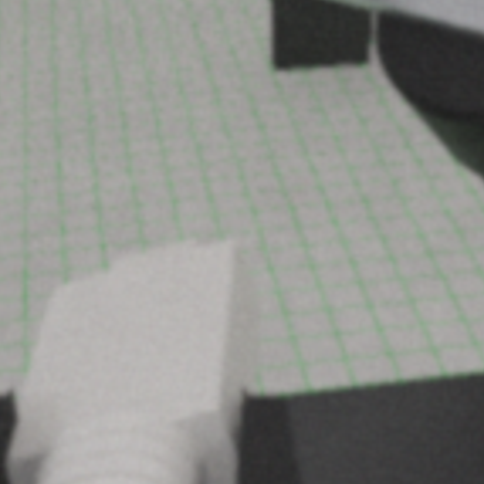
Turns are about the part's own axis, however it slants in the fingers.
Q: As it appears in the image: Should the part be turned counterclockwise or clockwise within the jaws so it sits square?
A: clockwise
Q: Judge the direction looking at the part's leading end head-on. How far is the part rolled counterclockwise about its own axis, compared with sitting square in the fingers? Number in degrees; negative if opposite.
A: -17
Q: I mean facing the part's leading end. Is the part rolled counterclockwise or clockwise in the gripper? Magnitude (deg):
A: clockwise, 17 deg
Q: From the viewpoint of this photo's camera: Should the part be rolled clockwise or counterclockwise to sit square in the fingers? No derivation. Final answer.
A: clockwise
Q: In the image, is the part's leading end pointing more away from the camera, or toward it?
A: away
